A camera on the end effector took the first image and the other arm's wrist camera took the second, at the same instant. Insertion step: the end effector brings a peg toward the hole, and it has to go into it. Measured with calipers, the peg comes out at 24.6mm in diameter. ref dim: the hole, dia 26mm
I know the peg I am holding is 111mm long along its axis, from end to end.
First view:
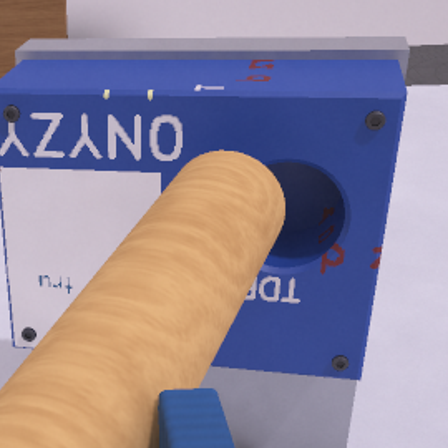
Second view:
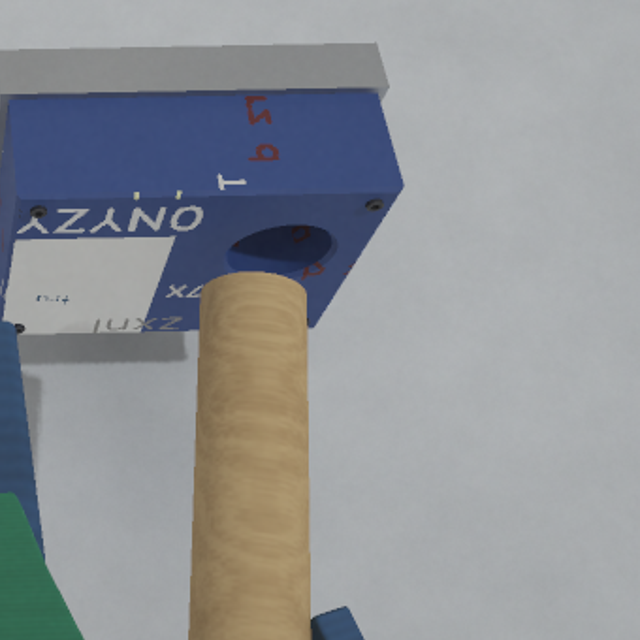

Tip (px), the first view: (226, 206)
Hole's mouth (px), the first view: (284, 218)
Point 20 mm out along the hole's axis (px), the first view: (280, 256)
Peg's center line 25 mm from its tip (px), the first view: (190, 260)
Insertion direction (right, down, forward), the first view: [0.28, -0.52, 0.81]
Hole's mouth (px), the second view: (279, 254)
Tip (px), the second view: (253, 296)
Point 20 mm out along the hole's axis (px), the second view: (294, 324)
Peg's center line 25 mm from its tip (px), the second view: (251, 392)
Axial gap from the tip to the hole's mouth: 16.9 mm
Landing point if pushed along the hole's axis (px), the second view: (241, 236)
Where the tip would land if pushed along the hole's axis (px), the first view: (233, 178)
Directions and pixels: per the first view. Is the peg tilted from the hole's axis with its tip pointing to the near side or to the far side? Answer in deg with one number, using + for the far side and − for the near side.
-3.2
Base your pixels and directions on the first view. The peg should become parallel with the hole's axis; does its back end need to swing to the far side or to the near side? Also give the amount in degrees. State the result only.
Near side, 3.2°
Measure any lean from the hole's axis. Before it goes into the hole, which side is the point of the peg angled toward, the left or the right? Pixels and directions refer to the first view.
It's angled toward the right.
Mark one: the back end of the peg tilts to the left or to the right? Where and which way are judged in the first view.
left
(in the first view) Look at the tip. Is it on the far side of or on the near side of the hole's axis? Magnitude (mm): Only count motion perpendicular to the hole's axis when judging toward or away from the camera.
Near side, 8.2 mm
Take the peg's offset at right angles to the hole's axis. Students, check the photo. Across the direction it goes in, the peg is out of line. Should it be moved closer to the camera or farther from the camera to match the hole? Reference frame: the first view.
Farther
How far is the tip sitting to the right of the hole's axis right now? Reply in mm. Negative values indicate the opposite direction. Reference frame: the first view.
-12.8
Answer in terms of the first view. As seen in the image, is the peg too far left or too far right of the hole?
Too far left
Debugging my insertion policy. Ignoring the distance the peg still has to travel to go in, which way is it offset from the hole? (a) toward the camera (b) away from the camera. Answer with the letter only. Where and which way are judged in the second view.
a
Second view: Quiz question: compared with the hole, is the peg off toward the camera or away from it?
Toward it
